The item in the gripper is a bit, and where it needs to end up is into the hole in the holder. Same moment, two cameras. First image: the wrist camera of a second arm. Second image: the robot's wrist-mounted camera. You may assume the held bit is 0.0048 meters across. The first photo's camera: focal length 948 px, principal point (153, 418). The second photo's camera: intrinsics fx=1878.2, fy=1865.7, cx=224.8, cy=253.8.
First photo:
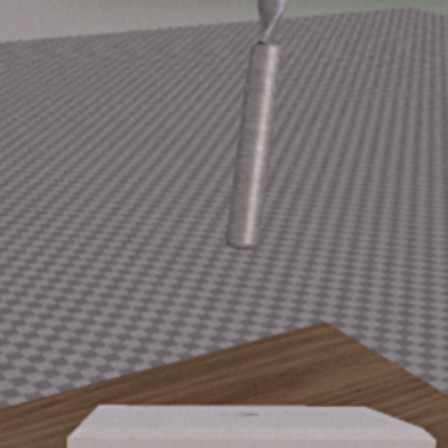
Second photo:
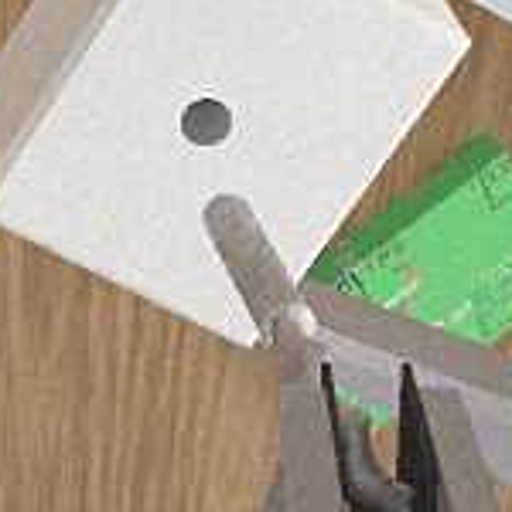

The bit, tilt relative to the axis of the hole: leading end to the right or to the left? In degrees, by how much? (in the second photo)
5 degrees left
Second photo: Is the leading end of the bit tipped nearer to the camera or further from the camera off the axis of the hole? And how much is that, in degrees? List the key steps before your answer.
If it were straight, the bit would be seen about 28° from end-on
It's seen about 24° from end-on
Its tail end leans 28 - 24 = 4° nearer to the camera, so its leading end points further from the camera
Answer: 4 degrees further
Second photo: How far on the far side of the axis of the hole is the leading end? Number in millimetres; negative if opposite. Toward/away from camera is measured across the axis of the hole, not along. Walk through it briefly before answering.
The second photo: leading end at (225, 214), hole at (206, 122)
The first photo: leading end at (241, 247), hole at (239, 414)
Let g be the gap along the axis, d the offset away from the second photo's camera, and s the offset to the right in the second photo
s ≈ -0.8 mm
In the second photo it looks 9.2 mm out along the axis: 0.42 g + 0.91 d = 9.2
In the first photo it looks 24.0 mm out along the axis: 1.0 g - 0.07 d - 0.05 s = 24.0
Solving: g = 23.9 mm, d = -0.9 mm
Answer: -0.9
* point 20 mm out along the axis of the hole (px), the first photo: (240, 274)
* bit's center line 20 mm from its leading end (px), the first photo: (259, 106)
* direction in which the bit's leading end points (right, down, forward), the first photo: [-0.12, 0.99, 0.09]
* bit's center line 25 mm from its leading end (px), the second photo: (281, 316)
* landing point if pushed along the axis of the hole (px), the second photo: (197, 116)
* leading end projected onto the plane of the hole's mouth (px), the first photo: (239, 413)
